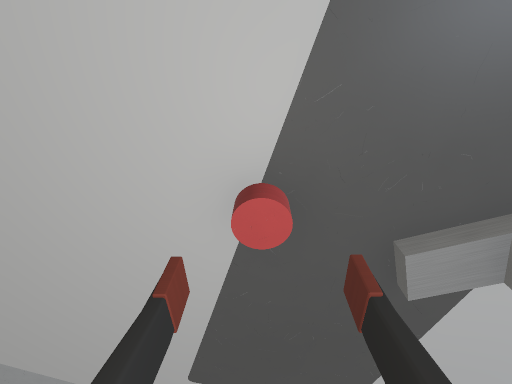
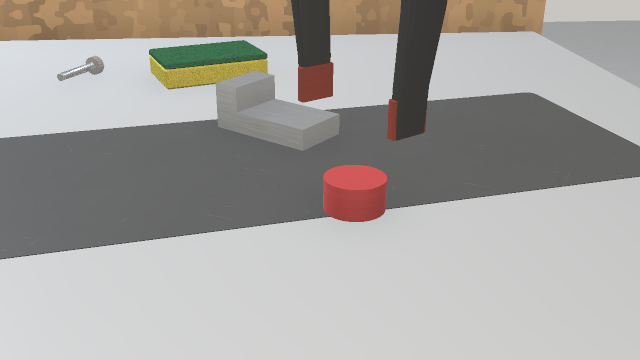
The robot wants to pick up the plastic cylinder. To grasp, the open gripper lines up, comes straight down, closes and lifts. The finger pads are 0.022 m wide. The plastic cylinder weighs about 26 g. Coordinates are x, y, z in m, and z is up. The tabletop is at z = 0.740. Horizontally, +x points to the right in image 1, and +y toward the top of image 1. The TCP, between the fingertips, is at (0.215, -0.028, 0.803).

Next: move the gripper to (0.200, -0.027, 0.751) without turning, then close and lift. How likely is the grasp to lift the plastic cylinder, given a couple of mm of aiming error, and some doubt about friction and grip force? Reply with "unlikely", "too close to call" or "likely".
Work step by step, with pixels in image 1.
Open fingertips: (185, 217) and (301, 215)
Their height above the table: 0.011 m
Way in: clear.
The fingers overlap it by 0.011 m from their tips.
Width at the pads: 0.040 m
Once gripped, the pads press on it head-on.
Weight: about 26 g
Center of mass: (261, 216), 0.000 m horizontally from the middle of where it's gripped
The pads can hold that.
Answer: likely

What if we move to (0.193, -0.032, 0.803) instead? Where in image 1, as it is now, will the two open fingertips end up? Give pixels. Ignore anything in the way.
(146, 279) and (302, 277)

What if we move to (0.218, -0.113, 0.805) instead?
(207, 370) and (331, 371)

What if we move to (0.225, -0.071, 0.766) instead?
(222, 279) and (334, 278)

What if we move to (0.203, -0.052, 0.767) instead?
(189, 260) and (307, 259)

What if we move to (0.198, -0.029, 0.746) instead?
(185, 216) and (298, 214)

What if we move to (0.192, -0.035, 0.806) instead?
(143, 288) and (300, 286)

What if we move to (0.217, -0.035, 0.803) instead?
(192, 284) and (347, 283)
